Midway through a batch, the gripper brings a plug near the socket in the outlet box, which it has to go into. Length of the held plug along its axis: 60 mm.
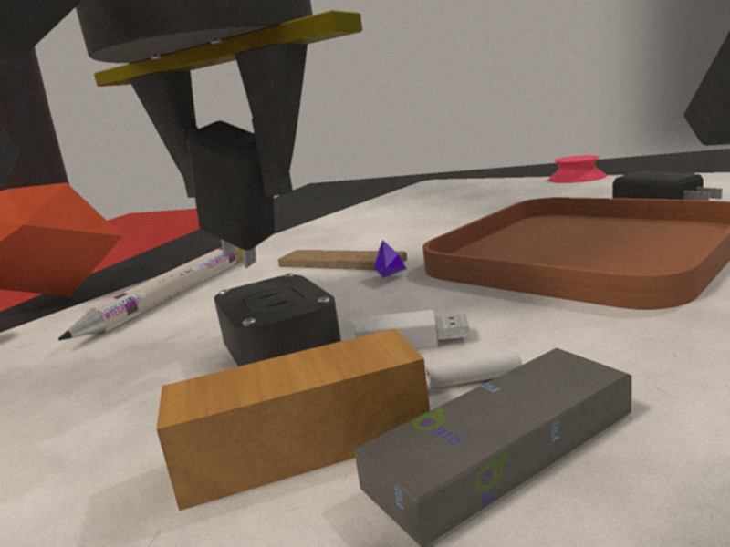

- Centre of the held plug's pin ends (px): (239, 259)
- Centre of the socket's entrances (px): (272, 299)
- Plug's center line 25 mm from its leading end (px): (235, 213)
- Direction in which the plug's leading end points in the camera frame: [-0.08, 0.78, 0.62]
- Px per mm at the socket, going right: 2.6
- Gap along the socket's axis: 9 mm
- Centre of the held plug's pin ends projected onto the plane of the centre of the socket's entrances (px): (243, 279)
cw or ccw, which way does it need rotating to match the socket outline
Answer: cw
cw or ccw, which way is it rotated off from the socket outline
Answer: ccw
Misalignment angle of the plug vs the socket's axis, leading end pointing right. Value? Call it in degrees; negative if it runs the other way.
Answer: -6
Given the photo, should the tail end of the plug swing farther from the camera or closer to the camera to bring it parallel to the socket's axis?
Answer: Farther
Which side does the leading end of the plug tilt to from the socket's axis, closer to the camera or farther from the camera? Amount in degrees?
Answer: 24 degrees farther
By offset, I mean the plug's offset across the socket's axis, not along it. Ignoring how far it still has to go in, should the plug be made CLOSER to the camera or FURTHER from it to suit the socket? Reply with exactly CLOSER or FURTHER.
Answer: CLOSER
